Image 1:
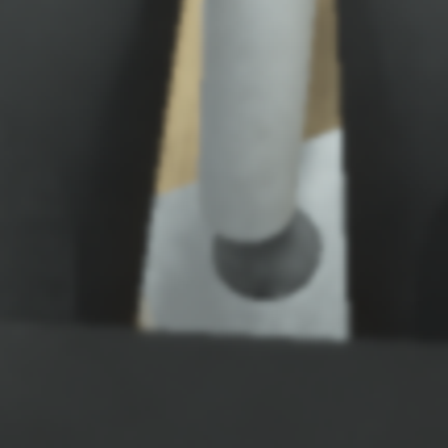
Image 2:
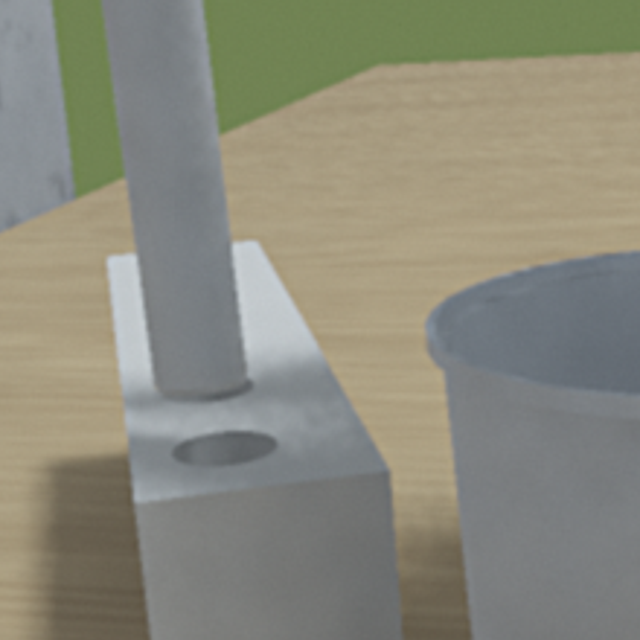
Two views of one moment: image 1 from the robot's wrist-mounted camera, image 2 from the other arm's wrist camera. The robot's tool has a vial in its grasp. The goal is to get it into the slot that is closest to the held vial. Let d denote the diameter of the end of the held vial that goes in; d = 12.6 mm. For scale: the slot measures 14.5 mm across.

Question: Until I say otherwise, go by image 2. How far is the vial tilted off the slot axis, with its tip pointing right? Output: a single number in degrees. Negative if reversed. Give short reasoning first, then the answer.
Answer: Tip at [201, 386]
30 mm back along its center line: [172, 159]
If it were straight, that would be at [178, 161]
The difference has a component of 5.9 px left
At about 7.82 px/mm, that's 5.9 / 7.82 = 0.8 mm
Its back end leans asin(0.8 / 30) = 2° that way, so its tip points right
Answer: 2

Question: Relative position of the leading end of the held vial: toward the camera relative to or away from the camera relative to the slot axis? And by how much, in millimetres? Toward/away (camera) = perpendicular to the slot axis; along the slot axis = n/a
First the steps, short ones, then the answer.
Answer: Image 2: tip at [201, 386], slot at [224, 448]
Image 1: tip at [246, 201], slot at [266, 249]
Let g be the gap along the axis, d the offset away from image 2's camera, and s the offset to the right in image 2
s ≈ -2.2 mm
In image 2 it looks 8.4 mm out along the axis: 0.95 g + 0.32 d = 8.4
In image 1 it looks -1.9 mm across the axis (right is positive): 0.98 d + 0.2 s = -1.9
Solving: g = 9.3 mm, d = -1.5 mm
Answer: 1.5 mm toward

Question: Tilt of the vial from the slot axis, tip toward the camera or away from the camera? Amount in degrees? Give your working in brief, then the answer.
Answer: If it were straight, the vial would be seen about 73° from end-on
It's seen about 80° from end-on
Its back end leans 80 - 73 = 7° away from the camera, so its tip points toward the camera
Answer: 7° toward
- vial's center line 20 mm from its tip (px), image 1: [252, 108]
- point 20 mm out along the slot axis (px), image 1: [257, 169]
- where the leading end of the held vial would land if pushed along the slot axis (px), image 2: [208, 453]
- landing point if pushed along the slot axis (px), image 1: [251, 237]
